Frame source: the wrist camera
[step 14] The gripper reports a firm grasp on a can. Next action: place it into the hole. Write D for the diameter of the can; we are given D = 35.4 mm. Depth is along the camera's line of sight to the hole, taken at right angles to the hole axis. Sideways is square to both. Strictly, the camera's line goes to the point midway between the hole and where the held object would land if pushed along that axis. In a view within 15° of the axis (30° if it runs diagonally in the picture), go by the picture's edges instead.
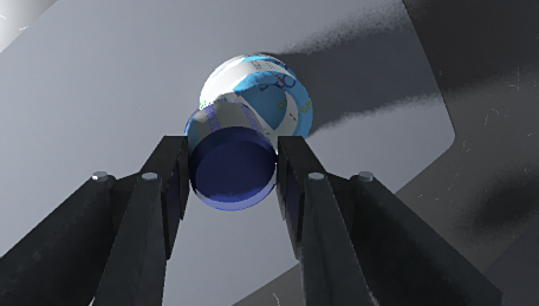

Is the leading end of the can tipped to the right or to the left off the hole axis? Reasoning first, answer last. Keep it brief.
Leading end at (221, 132)
30 mm back along its center line: (232, 165)
If it were straight, that would be at (236, 164)
The difference has a component of 3.1 px to the left
At about 2.49 px/mm, that's 3.1 / 2.49 = 1.2 mm
Its back end leans asin(1.2 / 30) = 2° that way, so its leading end points to the right
=> right
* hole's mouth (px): (263, 122)
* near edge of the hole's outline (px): (247, 92)
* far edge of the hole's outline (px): (278, 150)
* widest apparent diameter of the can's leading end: 67 px
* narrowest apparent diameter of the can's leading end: 59 px
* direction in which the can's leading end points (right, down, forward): [-0.17, -0.36, 0.92]
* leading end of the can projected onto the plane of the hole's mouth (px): (219, 127)
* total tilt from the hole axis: 3°
